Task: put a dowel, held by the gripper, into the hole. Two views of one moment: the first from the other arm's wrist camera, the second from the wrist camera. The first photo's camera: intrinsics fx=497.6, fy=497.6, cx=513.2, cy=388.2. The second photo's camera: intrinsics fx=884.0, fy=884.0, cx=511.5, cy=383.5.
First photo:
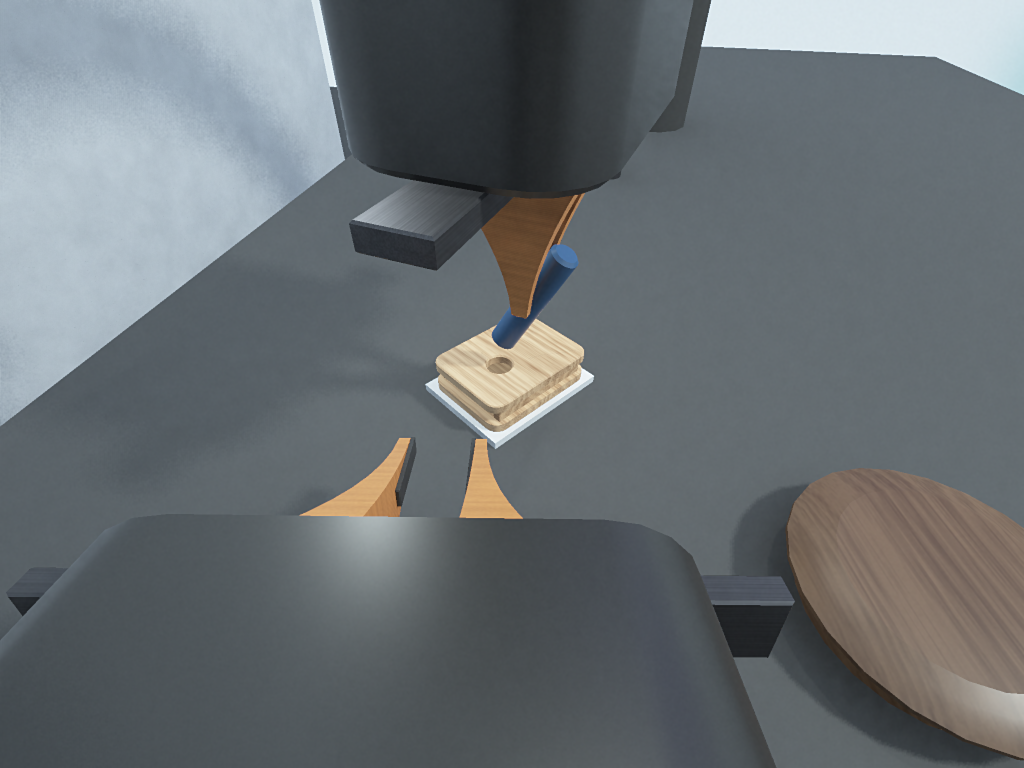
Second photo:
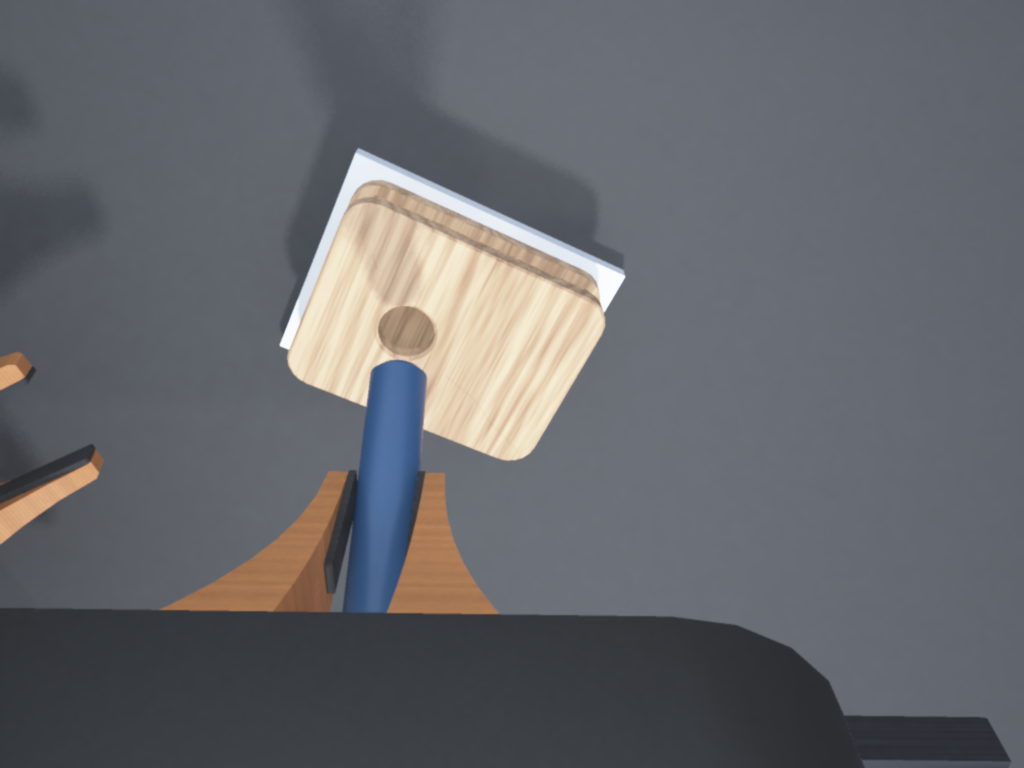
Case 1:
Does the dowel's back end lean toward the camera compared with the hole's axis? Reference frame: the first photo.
Yes
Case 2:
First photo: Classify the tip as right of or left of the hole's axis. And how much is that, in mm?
Right, 1.1 mm
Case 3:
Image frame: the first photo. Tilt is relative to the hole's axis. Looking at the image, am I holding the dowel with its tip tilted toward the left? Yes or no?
Yes
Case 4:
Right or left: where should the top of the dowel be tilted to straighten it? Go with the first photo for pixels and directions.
left
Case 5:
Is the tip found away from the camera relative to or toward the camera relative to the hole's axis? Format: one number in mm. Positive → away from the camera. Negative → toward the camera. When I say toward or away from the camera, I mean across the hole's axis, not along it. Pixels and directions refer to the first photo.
-0.5
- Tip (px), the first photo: (502, 340)
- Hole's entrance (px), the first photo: (499, 364)
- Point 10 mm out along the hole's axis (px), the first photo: (499, 342)
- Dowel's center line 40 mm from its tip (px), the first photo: (561, 260)
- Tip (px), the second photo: (399, 371)
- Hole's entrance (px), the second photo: (405, 333)
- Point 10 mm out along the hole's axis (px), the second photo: (399, 360)
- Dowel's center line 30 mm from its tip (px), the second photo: (382, 546)
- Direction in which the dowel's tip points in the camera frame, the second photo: [0.02, -0.86, 0.52]
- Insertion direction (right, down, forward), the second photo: [0.00, -0.50, 0.86]
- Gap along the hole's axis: 11.4 mm
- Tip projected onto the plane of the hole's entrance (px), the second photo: (406, 339)
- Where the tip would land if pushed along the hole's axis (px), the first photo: (502, 364)
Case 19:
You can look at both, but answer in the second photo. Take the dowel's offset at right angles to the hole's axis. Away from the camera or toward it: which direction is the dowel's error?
Away from the camera.
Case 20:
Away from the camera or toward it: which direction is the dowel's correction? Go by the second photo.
Toward the camera.
